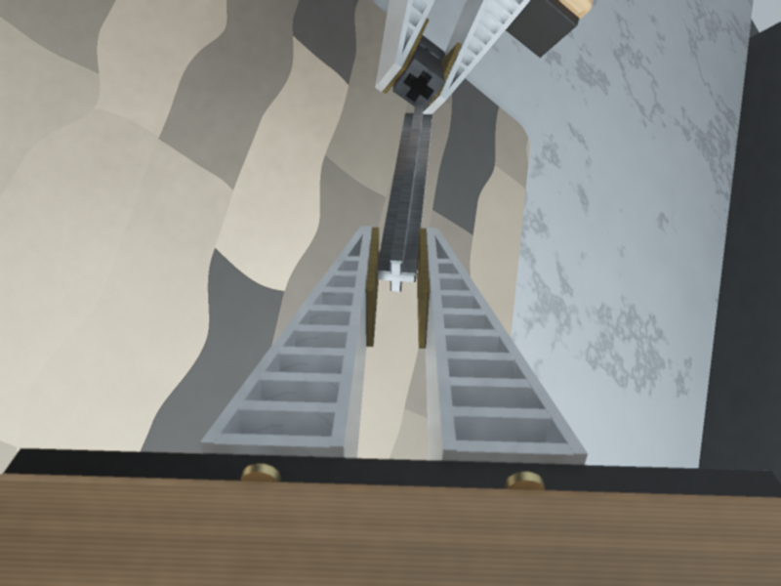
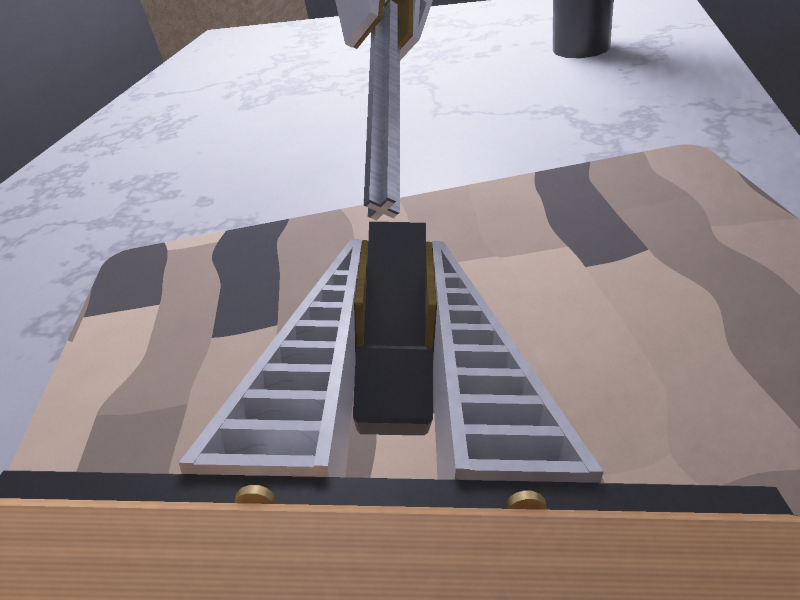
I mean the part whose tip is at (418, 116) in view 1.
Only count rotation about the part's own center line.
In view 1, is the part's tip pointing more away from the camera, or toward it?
Away
